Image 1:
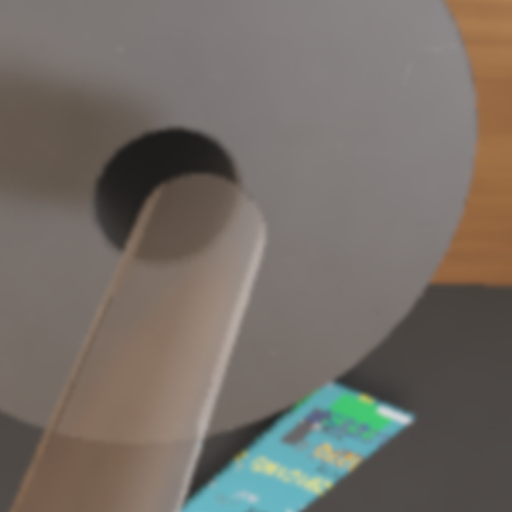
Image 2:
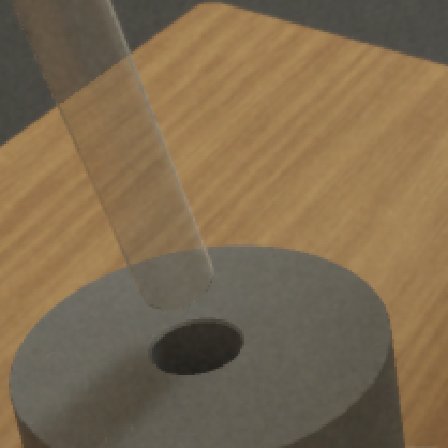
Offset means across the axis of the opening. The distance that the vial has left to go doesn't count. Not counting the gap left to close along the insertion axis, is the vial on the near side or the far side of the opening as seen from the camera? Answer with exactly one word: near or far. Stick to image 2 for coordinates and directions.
far
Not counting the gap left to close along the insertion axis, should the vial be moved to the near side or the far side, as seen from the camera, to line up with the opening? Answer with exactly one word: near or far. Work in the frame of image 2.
near
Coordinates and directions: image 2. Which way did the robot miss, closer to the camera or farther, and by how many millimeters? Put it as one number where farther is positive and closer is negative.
+4 mm
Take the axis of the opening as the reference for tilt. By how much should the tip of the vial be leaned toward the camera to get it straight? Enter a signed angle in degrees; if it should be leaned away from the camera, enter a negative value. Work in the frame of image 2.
16°
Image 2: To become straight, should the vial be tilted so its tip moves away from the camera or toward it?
It should be tilted so its tip moves toward the camera.
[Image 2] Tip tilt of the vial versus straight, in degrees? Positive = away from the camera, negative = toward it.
+16°
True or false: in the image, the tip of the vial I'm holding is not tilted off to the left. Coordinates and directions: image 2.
True
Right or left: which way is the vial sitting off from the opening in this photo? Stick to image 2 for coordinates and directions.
left
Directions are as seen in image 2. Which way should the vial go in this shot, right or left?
It should go right.
